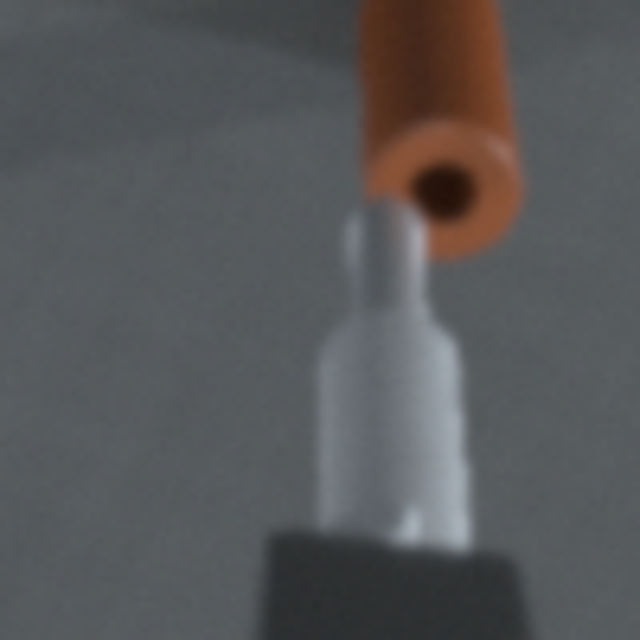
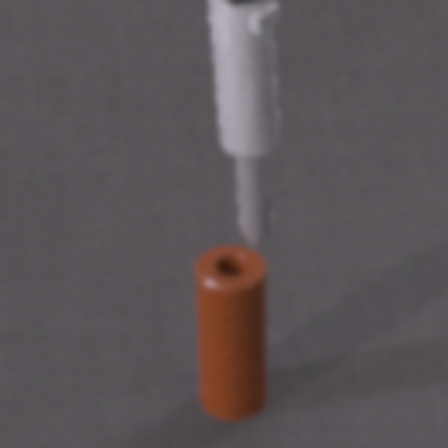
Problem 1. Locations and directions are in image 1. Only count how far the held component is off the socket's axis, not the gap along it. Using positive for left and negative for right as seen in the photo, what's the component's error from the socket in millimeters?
+3.6 mm

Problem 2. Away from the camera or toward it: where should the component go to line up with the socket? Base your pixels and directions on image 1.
Away from it

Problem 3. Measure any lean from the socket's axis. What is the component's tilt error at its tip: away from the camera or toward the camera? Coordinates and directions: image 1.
The tip is off by 6° toward the camera.

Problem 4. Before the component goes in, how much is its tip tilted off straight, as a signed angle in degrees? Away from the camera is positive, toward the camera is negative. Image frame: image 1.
-6°
